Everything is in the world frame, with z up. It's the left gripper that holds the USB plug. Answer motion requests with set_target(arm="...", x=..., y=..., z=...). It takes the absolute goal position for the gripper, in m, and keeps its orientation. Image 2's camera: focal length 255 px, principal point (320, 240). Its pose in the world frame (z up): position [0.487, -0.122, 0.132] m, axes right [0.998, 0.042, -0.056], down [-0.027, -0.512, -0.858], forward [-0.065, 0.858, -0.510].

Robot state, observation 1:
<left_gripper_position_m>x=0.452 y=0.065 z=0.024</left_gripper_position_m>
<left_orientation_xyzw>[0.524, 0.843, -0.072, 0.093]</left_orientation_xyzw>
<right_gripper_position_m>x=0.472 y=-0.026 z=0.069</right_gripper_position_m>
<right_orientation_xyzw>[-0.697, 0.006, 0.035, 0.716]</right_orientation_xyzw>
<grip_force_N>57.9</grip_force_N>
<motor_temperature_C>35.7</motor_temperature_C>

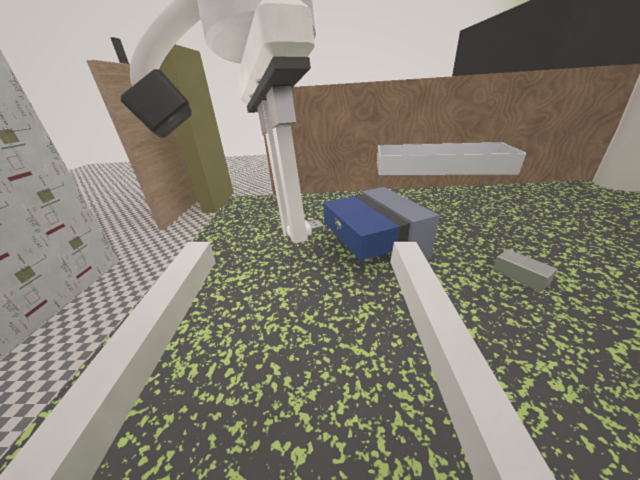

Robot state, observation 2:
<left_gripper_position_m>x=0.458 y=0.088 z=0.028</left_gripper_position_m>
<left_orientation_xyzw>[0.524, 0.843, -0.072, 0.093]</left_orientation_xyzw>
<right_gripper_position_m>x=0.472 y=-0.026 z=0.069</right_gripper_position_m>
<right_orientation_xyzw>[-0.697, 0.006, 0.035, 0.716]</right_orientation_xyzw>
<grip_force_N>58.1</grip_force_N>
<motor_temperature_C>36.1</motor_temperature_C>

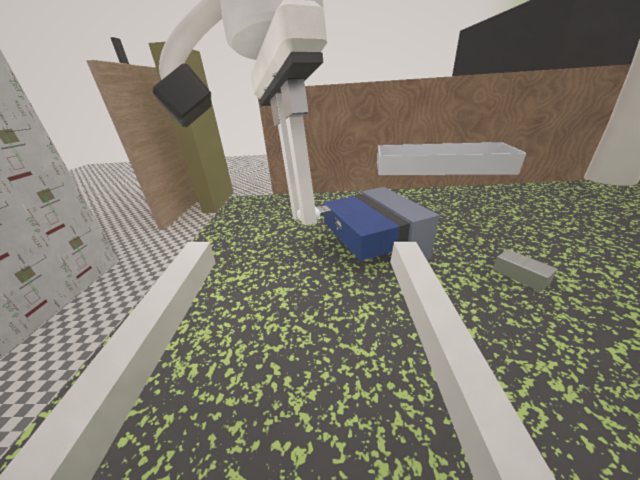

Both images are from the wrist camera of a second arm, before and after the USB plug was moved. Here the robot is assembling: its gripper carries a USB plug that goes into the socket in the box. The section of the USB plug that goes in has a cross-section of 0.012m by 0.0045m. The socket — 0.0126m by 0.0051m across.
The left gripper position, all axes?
x=0.458 y=0.088 z=0.028

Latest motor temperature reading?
36.1 C

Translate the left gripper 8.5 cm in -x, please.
set_target(arm="left", x=0.373, y=0.088, z=0.028)
